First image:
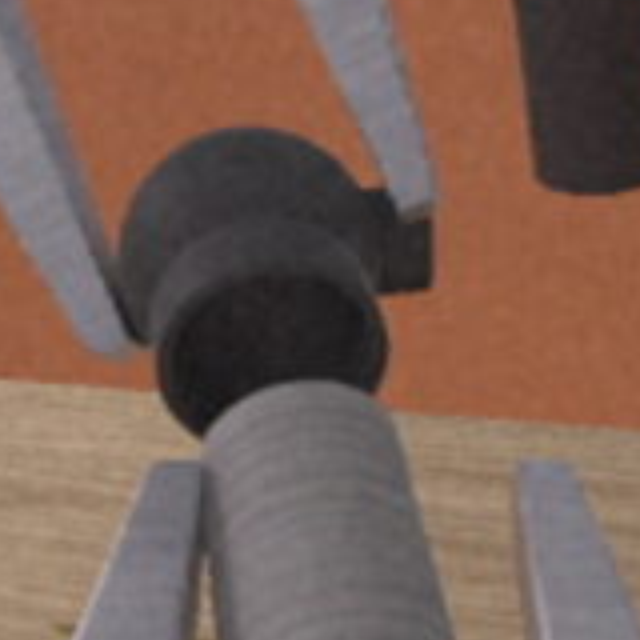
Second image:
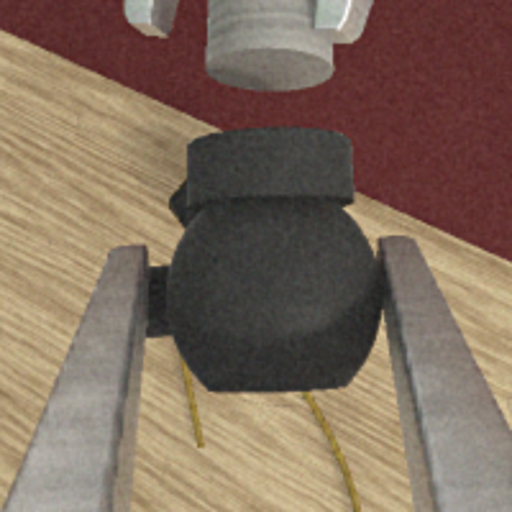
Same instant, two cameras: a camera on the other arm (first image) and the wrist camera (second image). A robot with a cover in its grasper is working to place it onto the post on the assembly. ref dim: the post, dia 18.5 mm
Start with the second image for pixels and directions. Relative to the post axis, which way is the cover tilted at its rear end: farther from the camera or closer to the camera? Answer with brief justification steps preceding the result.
If it were straight, the cover would be seen about 75° from end-on
It's seen about 80° from end-on
Its rear end leans 80 - 75 = 5° farther from the camera, so its leading end points closer to the camera
=> Farther
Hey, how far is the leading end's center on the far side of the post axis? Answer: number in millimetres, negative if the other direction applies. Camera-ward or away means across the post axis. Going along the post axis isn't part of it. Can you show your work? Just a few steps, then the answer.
The second image: leading end at (268, 143), post at (269, 70)
The first image: leading end at (274, 362), post at (299, 459)
Let g be the gap along the axis, d the offset away from the second image's camera, and s the offset to the right in the second image
s ≈ 0.0 mm
In the second image it looks 10.0 mm out along the axis: 0.94 g + 0.34 d = 10.0
In the first image it looks 9.5 mm out along the axis: 0.71 g - 0.68 d - 0.2 s = 9.5
Solving: g = 11.4 mm, d = -2.1 mm
=> -2.1
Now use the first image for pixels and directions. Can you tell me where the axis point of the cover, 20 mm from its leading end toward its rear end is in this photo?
(249, 257)
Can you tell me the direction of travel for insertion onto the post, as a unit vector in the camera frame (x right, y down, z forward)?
[0.17, 0.54, -0.83]
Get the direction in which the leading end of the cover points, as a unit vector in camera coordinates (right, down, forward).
[0.18, 0.45, -0.87]
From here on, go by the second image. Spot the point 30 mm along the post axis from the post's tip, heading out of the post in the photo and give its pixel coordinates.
(265, 284)
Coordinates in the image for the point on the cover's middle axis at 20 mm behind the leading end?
(274, 294)
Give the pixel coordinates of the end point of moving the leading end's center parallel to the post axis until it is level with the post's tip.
(269, 65)
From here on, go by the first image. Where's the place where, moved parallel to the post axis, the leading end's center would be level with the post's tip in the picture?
(289, 445)
